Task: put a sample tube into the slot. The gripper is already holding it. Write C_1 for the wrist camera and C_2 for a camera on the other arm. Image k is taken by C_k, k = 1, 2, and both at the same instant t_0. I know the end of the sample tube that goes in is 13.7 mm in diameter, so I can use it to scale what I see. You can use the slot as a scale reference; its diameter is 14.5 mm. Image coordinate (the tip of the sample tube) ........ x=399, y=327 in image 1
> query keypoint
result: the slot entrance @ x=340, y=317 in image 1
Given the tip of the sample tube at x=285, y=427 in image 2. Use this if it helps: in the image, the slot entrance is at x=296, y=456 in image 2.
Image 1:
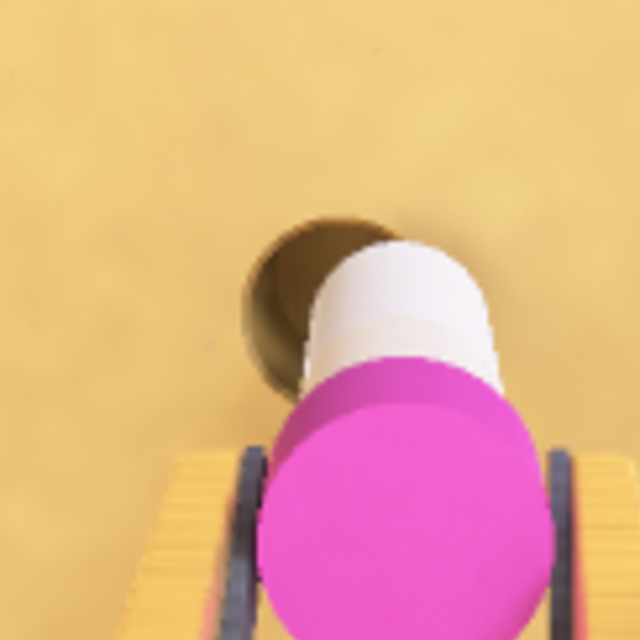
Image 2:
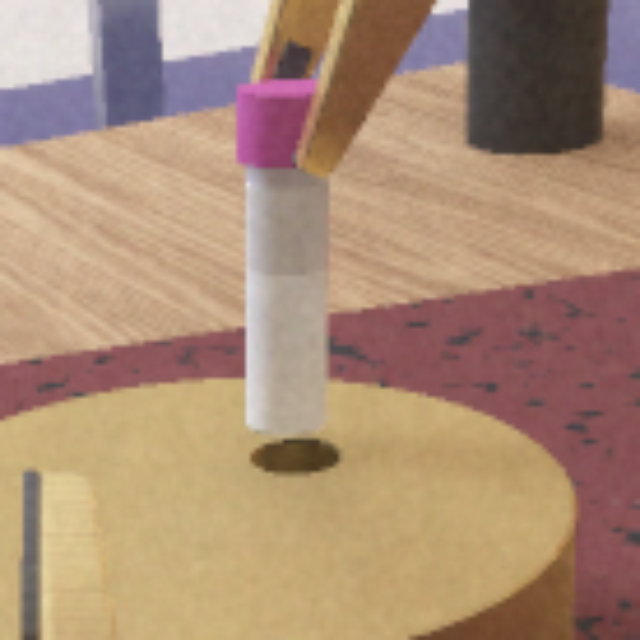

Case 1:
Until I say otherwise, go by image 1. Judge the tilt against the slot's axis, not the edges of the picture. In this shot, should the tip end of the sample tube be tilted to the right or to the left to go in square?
It should be tilted to the right.
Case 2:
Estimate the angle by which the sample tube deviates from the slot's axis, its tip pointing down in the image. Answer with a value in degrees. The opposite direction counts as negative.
-3
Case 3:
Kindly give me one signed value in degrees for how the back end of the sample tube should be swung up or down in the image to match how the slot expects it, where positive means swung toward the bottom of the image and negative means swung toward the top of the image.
-3°
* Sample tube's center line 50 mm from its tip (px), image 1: x=405, y=513
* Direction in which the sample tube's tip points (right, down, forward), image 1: [-0.07, -0.32, 0.95]
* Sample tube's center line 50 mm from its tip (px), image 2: x=287, y=128
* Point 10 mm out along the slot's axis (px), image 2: x=295, y=400
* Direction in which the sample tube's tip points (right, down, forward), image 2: [0.04, 0.92, 0.38]
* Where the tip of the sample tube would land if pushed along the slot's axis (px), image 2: x=286, y=446
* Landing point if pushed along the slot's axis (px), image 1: x=401, y=320
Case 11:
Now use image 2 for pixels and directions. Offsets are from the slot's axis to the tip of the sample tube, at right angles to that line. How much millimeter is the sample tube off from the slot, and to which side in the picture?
2 mm to the left
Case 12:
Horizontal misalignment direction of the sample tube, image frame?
left
